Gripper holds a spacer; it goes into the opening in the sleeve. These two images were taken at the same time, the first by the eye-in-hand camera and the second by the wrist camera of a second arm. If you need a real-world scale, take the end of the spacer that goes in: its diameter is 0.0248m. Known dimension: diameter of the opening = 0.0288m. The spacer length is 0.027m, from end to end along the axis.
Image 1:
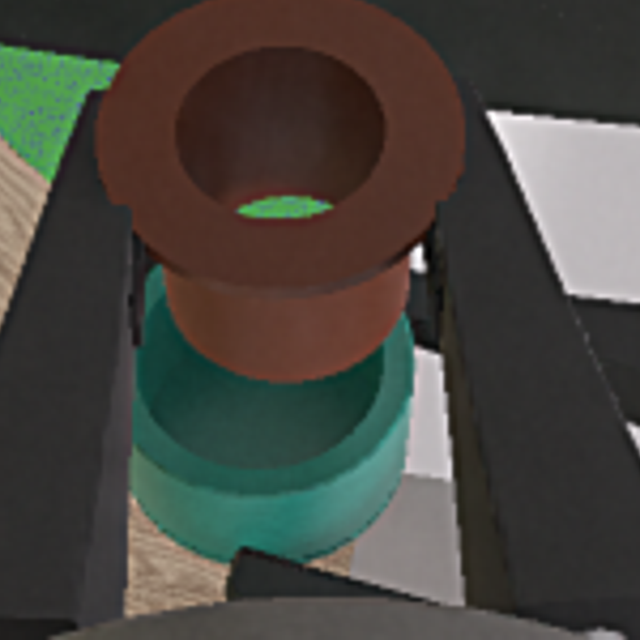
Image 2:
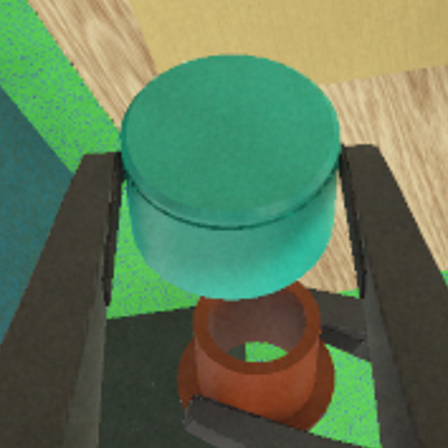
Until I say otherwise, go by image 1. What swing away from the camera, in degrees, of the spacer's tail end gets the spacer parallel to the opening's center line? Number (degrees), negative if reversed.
0
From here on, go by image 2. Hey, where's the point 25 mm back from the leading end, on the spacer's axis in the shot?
[256, 376]
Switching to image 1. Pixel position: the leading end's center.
[287, 274]
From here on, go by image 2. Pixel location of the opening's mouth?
[232, 215]
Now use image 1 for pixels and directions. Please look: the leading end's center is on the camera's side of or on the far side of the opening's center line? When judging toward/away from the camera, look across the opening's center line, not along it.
camera's side
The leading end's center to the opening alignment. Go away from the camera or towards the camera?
away
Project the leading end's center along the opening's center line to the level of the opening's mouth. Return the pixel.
[291, 397]
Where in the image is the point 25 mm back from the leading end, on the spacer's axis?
[280, 140]
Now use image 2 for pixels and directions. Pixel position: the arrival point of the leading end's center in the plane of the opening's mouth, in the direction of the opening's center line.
[256, 236]
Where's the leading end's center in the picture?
[256, 320]
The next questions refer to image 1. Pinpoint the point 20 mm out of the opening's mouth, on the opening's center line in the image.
[254, 275]
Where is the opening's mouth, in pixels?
[259, 358]
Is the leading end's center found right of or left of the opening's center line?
right
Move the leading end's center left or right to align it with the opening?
left
